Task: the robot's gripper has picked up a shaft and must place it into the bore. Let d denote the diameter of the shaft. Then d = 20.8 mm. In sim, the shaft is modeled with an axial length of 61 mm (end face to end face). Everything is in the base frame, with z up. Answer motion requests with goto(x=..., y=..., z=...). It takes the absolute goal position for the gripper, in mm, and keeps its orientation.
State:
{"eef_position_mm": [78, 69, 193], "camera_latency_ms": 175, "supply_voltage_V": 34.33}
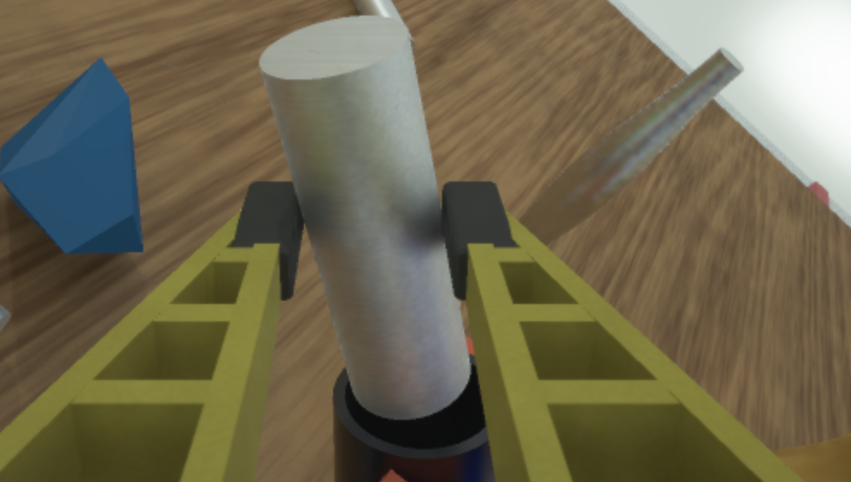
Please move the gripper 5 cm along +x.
goto(x=128, y=69, z=193)
